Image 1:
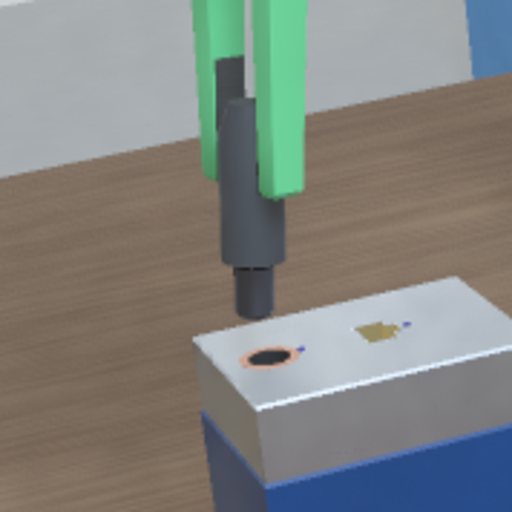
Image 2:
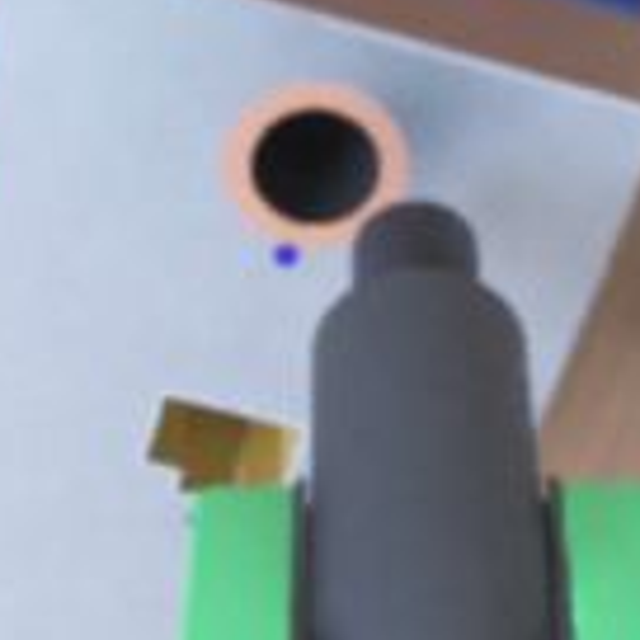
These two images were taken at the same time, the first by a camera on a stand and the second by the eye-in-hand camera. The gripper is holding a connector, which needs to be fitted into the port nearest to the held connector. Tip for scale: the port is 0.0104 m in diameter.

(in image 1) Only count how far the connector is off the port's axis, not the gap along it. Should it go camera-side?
Yes.

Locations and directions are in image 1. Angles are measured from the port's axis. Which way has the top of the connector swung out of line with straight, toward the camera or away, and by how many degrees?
Away from the camera, 4°

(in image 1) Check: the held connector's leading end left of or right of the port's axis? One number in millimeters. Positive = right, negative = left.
-2

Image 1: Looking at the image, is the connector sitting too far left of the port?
Yes

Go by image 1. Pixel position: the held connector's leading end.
x=254, y=316

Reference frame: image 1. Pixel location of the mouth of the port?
x=269, y=357

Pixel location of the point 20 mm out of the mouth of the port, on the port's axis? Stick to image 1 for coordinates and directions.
x=258, y=278

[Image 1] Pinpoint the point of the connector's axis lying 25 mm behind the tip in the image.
x=252, y=214

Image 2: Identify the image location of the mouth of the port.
x=315, y=167

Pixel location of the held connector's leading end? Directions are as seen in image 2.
x=414, y=240

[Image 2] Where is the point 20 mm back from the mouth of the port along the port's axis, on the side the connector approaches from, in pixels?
x=312, y=293

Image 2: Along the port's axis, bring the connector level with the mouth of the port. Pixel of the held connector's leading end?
x=411, y=192

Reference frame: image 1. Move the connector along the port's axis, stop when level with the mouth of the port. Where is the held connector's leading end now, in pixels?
x=259, y=347

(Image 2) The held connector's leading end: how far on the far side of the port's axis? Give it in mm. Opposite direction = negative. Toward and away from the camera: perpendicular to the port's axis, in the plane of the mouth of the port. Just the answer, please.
2

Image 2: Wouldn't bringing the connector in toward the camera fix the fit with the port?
Yes
